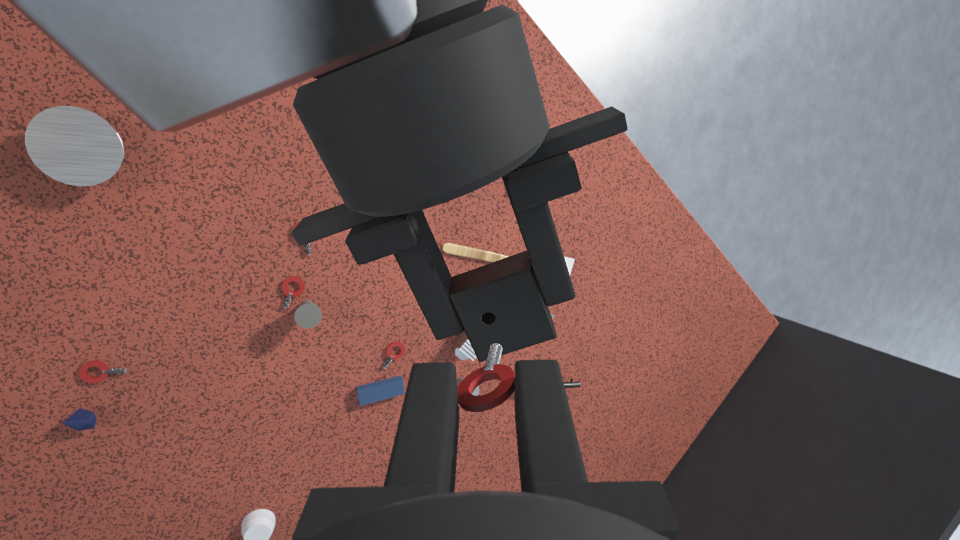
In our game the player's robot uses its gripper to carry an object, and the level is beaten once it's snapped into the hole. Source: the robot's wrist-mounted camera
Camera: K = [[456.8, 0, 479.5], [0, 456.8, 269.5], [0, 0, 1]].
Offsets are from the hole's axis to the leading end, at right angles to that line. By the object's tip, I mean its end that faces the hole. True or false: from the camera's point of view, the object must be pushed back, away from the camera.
True
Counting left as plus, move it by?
2.3 mm
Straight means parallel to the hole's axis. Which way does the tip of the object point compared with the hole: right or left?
Right
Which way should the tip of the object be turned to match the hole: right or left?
Left
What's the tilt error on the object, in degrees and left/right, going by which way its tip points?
10° right
